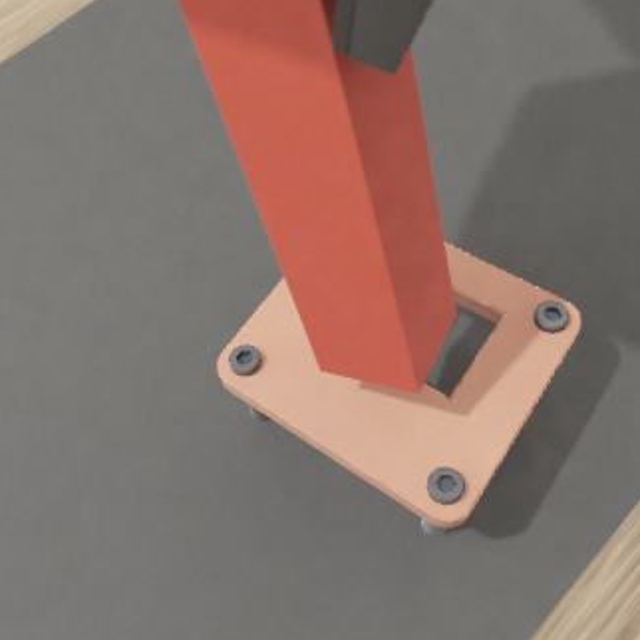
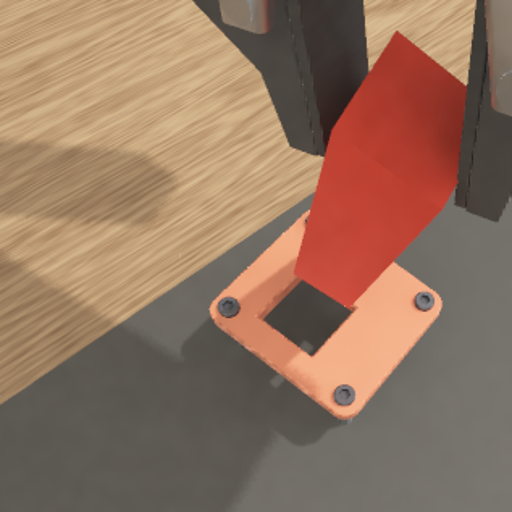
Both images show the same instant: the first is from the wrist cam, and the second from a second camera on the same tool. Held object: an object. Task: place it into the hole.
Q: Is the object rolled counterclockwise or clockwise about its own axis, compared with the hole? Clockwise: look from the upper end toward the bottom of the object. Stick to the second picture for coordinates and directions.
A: Counterclockwise

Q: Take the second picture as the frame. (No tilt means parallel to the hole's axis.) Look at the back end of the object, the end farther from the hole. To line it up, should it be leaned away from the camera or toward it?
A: Away

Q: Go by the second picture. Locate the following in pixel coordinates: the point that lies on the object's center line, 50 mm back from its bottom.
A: (377, 195)

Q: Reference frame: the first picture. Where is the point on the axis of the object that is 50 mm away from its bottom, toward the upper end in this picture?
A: (317, 84)

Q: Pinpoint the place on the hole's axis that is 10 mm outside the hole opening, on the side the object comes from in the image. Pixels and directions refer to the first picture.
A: (432, 301)

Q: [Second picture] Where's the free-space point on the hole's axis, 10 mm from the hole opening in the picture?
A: (304, 295)

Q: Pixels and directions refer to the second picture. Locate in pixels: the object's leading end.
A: (337, 265)

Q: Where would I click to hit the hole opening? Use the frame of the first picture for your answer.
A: (428, 327)

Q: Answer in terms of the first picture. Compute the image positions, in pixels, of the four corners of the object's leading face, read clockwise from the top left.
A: (362, 298), (456, 314), (418, 394), (320, 371)

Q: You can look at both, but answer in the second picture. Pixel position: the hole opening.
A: (307, 311)

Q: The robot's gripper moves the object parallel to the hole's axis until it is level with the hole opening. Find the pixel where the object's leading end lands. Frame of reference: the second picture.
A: (338, 286)

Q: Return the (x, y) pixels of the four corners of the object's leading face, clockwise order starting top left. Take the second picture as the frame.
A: (325, 221), (379, 257), (348, 308), (293, 273)

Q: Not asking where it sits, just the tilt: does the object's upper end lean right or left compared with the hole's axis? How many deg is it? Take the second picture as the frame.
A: Right, 8 deg

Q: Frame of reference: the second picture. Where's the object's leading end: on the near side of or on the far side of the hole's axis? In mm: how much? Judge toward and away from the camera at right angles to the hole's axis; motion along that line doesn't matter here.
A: Far side, 7.9 mm

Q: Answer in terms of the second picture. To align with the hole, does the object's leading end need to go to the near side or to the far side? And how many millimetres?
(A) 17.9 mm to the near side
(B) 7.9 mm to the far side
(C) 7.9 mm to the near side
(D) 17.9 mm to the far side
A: C

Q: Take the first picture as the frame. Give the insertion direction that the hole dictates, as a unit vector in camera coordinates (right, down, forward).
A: [0.12, 0.50, 0.86]

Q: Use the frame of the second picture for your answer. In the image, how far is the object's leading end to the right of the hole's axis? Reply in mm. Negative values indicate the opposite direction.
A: 9.9

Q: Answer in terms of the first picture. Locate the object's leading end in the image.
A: (388, 342)

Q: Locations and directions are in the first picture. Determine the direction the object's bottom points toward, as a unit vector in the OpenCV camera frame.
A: [0.29, 0.69, 0.66]

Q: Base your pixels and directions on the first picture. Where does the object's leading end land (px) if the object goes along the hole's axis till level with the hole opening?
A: (387, 372)
